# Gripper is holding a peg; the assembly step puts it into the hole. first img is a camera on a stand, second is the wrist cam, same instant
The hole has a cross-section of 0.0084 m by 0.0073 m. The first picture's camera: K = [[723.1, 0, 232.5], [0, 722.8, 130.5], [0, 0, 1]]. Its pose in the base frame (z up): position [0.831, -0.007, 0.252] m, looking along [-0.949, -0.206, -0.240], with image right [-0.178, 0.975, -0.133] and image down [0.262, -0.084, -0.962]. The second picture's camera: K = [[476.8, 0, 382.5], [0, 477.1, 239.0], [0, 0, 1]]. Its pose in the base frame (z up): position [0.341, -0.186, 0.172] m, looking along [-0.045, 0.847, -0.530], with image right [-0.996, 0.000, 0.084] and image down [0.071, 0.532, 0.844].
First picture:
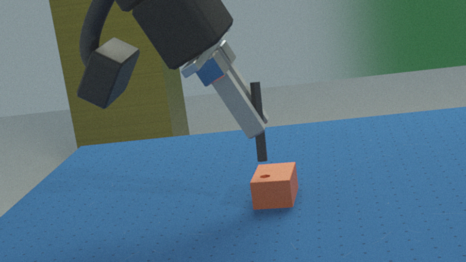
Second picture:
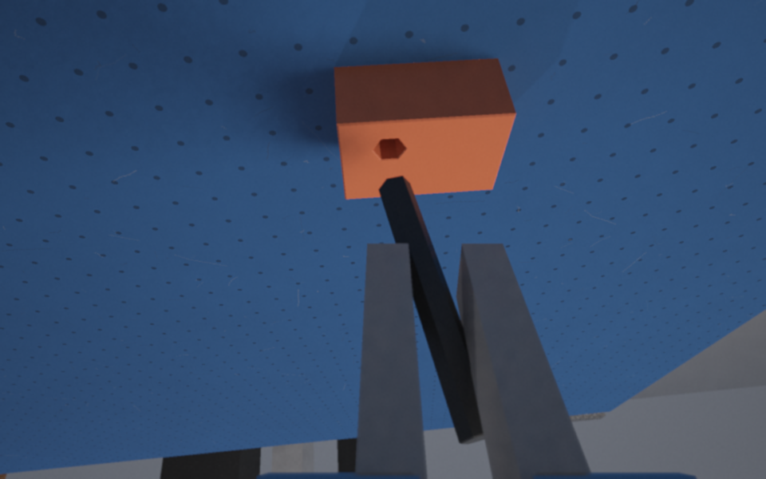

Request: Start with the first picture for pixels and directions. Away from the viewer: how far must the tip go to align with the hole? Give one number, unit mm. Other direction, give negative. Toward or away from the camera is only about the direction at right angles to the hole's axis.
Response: 0.0

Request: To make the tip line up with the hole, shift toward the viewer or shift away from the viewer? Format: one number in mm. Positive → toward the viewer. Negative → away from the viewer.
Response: 0.0

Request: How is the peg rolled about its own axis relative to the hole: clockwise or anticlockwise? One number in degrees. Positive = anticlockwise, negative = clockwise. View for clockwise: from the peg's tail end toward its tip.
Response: 0

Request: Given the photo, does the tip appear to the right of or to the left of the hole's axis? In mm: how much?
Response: 0.2 mm left

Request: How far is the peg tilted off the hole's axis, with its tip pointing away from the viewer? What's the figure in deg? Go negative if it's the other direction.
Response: -9

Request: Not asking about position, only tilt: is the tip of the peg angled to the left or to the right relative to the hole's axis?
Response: left
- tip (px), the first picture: (262, 161)
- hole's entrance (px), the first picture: (264, 176)
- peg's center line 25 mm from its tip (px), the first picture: (259, 127)
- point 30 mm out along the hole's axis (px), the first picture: (259, 137)
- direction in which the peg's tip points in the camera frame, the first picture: [0.10, 0.99, 0.08]
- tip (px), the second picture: (394, 185)
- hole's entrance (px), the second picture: (389, 149)
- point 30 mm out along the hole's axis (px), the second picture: (402, 252)
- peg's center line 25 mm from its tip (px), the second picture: (425, 276)
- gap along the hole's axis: 11.6 mm
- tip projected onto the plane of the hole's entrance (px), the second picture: (389, 149)
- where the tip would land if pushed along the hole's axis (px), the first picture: (264, 176)
